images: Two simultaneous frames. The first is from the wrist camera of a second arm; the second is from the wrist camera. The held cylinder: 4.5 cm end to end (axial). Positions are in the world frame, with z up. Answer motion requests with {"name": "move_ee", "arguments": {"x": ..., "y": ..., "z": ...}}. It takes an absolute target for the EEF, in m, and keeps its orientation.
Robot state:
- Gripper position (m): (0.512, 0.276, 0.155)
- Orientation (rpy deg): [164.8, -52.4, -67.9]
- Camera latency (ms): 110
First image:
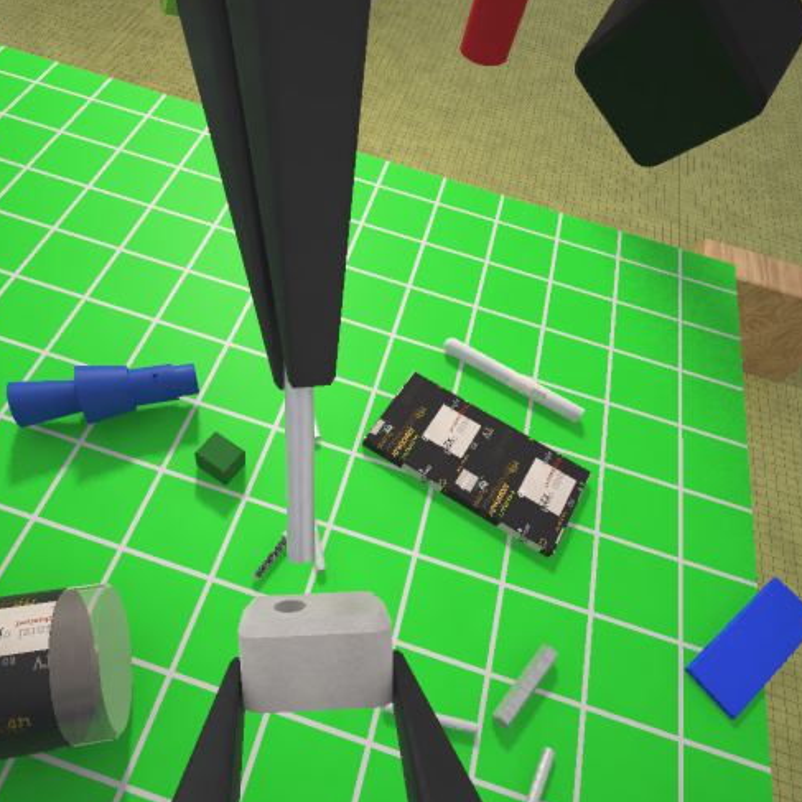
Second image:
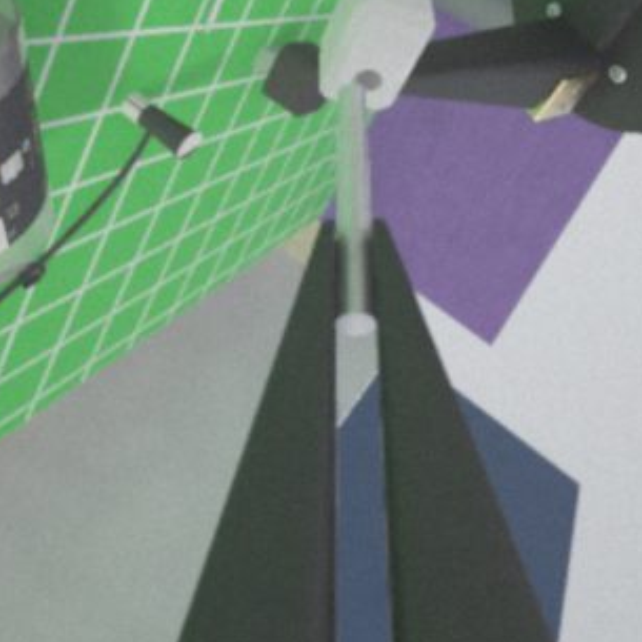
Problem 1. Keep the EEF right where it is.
{"name": "move_ee", "arguments": {"x": 0.512, "y": 0.276, "z": 0.155}}
